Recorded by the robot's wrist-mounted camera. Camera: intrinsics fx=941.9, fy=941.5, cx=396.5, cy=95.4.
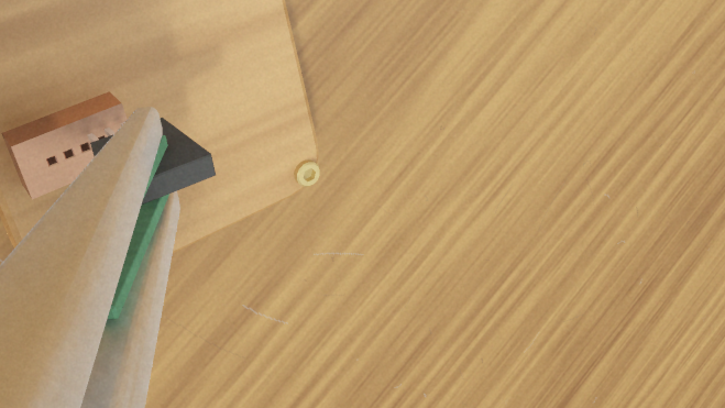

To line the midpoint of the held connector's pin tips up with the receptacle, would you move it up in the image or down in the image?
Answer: down
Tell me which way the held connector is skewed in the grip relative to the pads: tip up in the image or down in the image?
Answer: down
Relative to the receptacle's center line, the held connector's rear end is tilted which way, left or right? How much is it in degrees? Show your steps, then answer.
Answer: Tip at (115, 127)
30 mm back along its center line: (170, 175)
If it were straight, that would be at (167, 180)
The difference has a component of 3.5 px right
At about 5.46 px/mm, that's 3.5 / 5.46 = 0.6 mm
Its rear end leans asin(0.6 / 30) = 1° that way, so its tip points left
So: right, 1 deg
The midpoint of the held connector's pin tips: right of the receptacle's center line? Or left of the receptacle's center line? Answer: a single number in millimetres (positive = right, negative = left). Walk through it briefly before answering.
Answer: Tip at (115, 127), receptacle at (77, 150)
Gap along the axis ≈ 1.5 mm
Pushed straight in, it lands at (112, 125)
Its miss has a component of 38.5 px right
Scale that way ≈ 4.97 px/mm
Offset = 38.5 / 4.97 = 7.7 mm
So: 7.7
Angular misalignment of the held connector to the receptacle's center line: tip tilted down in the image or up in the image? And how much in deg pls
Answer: down, 2 deg
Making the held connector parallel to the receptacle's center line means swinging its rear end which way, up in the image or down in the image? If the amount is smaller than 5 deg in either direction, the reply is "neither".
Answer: neither
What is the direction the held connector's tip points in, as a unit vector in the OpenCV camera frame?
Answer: [-0.57, -0.26, 0.78]
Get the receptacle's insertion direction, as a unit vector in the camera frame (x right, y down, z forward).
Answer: [-0.55, -0.29, 0.78]
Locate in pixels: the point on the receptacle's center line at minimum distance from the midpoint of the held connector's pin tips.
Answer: (79, 153)
